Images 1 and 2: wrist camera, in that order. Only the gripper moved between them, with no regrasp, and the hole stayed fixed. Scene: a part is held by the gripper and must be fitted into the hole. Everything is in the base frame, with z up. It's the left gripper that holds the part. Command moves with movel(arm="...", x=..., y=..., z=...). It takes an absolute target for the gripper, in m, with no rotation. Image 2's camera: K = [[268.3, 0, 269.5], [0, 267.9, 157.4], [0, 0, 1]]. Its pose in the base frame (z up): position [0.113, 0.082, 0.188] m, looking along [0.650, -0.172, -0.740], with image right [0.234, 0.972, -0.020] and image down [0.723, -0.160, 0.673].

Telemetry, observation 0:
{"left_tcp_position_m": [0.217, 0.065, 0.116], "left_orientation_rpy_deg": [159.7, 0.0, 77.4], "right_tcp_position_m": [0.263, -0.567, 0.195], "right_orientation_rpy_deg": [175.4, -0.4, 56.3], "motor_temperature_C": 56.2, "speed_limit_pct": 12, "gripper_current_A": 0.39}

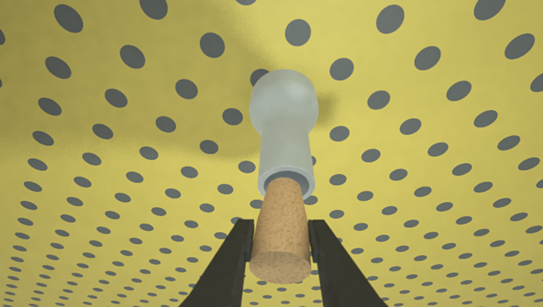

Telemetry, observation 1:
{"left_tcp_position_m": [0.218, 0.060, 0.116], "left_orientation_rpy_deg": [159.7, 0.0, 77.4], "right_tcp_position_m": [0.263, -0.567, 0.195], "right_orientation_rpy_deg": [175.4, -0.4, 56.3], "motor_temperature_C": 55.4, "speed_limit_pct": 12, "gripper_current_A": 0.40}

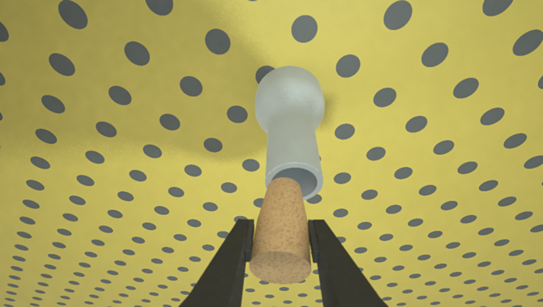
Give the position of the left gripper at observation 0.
[0.217, 0.065, 0.116]
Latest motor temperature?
55.4 C
